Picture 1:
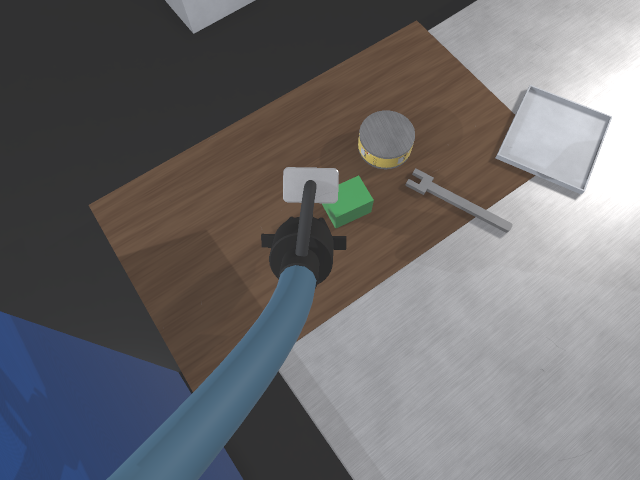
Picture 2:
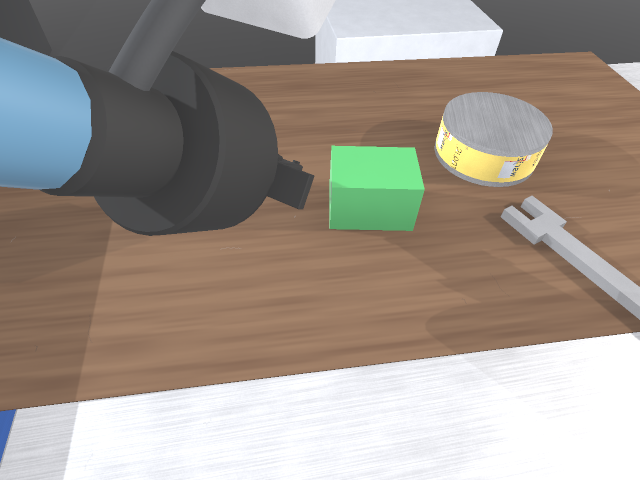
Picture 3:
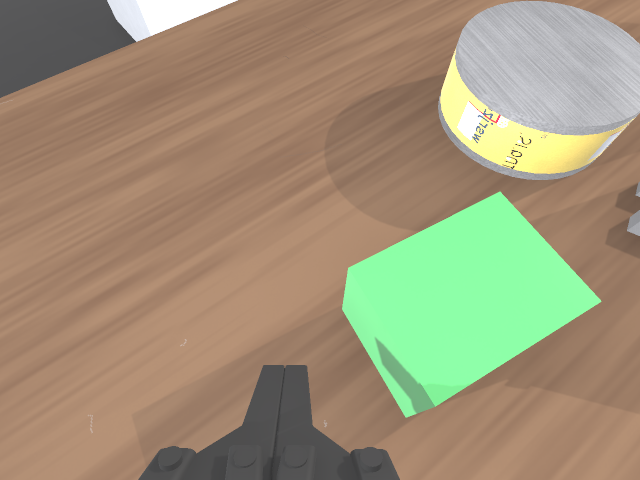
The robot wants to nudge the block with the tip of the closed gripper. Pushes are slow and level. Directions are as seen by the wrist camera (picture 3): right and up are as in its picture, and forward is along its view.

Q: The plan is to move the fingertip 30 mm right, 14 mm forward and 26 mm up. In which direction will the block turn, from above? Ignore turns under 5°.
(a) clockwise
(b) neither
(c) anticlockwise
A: a

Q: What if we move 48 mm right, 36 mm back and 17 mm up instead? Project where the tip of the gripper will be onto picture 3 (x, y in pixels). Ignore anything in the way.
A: (522, 363)

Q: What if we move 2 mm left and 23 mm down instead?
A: (278, 465)

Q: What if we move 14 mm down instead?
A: (285, 431)

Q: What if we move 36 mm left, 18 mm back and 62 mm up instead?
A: (124, 150)

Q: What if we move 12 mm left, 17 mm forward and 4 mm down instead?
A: (252, 376)
